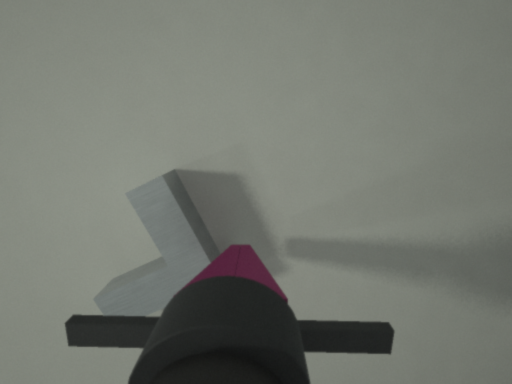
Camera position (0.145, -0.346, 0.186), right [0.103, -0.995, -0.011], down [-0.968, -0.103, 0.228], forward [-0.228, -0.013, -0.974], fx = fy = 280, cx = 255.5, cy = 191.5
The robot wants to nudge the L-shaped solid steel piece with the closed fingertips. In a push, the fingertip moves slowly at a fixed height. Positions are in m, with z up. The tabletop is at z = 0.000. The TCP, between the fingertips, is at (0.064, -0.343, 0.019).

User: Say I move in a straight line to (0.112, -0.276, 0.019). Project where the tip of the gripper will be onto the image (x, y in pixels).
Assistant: (139, 170)

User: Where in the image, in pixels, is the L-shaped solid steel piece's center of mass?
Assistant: (166, 256)

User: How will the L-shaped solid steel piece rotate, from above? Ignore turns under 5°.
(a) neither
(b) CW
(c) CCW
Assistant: c

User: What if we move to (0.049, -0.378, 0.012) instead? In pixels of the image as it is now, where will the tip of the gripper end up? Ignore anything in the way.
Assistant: (291, 275)
